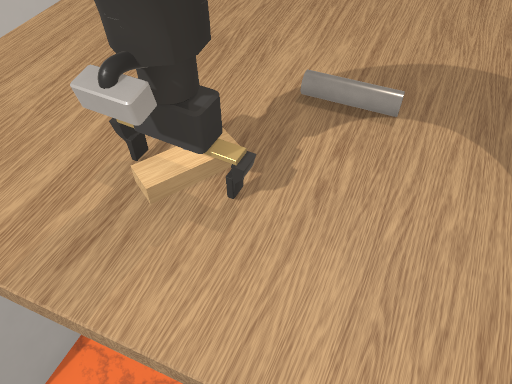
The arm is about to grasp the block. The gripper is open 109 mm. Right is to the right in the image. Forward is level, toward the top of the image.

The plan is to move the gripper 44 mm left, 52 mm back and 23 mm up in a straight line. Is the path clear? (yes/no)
yes
